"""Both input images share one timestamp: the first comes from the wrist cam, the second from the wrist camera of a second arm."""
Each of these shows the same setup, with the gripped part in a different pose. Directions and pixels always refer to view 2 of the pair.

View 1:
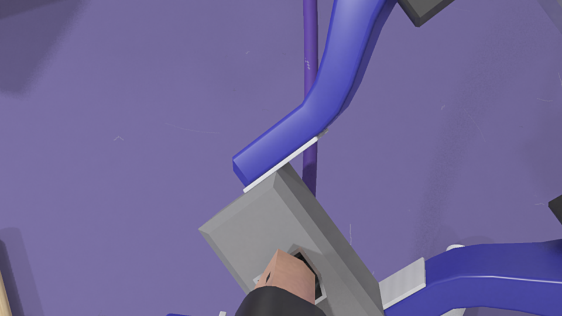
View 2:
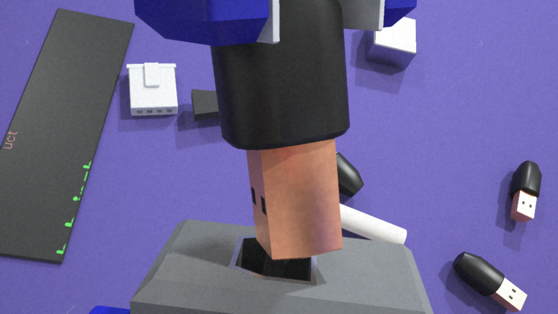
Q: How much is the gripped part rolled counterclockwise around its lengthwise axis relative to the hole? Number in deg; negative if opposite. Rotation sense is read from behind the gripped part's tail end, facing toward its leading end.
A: +24
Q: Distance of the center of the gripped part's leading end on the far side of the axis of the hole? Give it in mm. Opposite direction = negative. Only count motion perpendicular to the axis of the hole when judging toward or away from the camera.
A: -0.6
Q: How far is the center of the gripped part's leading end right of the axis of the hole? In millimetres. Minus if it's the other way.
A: +2.2
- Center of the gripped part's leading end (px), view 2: [296, 243]
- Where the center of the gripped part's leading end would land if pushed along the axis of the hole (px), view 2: [294, 260]

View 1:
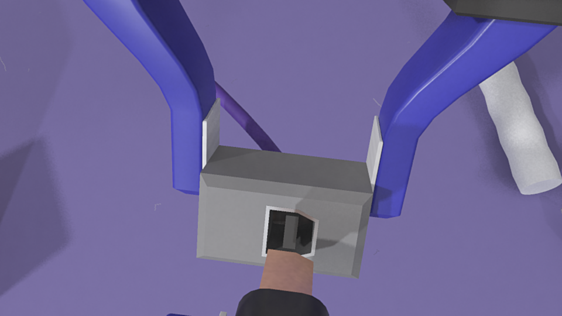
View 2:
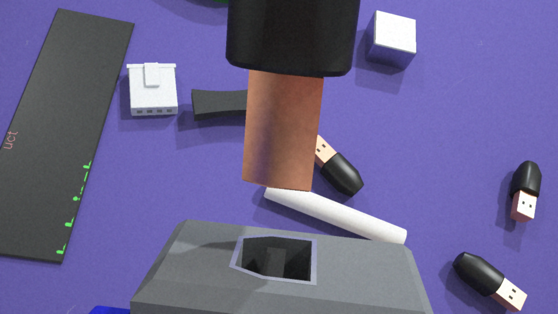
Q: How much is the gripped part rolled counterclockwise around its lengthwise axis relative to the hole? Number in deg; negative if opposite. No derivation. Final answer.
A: 0
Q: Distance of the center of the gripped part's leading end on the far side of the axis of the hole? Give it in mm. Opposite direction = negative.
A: +2.3
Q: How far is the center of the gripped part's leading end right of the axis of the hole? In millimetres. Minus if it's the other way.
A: -0.5
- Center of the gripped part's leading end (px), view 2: [278, 175]
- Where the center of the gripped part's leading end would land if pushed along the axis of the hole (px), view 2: [271, 245]
